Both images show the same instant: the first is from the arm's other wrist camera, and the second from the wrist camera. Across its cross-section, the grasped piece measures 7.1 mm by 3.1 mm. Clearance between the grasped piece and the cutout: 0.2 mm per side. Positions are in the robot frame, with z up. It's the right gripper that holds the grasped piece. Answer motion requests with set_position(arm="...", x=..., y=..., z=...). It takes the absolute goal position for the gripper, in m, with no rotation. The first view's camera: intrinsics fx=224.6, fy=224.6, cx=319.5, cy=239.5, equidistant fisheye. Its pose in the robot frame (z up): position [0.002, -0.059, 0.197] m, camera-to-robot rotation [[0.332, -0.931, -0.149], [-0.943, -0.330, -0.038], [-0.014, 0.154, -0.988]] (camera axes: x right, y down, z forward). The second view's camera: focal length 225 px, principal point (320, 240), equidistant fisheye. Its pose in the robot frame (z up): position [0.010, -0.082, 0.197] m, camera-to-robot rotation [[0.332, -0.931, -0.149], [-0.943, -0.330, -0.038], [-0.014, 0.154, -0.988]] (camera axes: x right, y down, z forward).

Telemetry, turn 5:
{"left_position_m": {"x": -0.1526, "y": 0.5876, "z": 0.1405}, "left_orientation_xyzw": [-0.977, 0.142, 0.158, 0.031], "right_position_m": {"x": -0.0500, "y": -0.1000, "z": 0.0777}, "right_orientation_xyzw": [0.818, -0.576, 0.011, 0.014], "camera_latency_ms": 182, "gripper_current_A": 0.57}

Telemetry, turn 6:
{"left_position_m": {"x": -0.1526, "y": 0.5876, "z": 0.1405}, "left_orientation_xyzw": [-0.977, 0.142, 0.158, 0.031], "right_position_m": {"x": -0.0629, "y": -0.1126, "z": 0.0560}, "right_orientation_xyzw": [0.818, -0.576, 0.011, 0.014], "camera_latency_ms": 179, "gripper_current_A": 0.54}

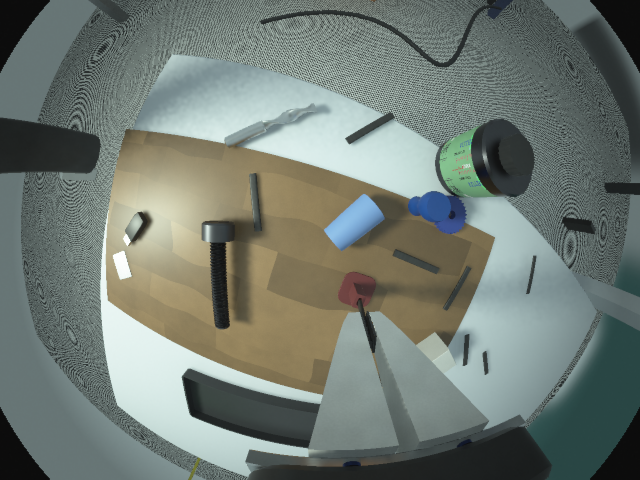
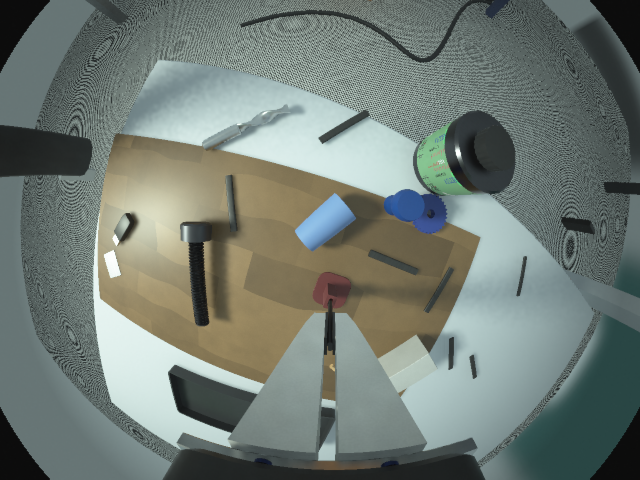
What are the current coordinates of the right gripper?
{"x": -0.0629, "y": -0.1126, "z": 0.0560}
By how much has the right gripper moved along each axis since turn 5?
{"x": -0.0129, "y": -0.0126, "z": -0.0217}
